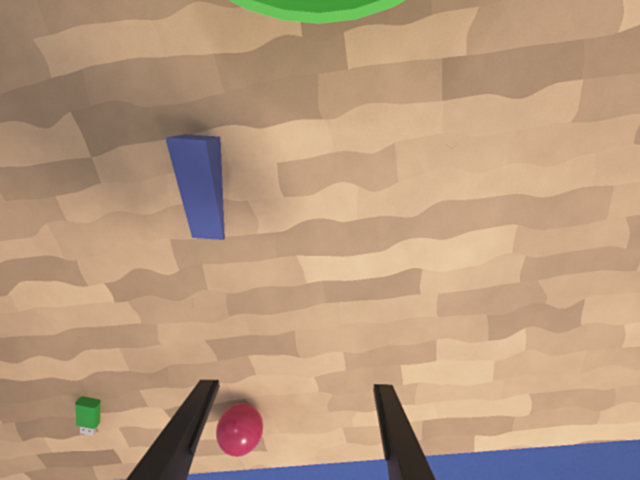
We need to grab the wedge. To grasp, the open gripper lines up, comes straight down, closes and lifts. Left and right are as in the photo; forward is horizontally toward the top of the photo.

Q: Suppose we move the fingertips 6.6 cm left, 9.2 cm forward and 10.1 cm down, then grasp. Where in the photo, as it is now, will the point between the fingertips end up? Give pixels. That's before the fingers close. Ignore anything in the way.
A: [199, 140]

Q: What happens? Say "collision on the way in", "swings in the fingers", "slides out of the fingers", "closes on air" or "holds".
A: holds
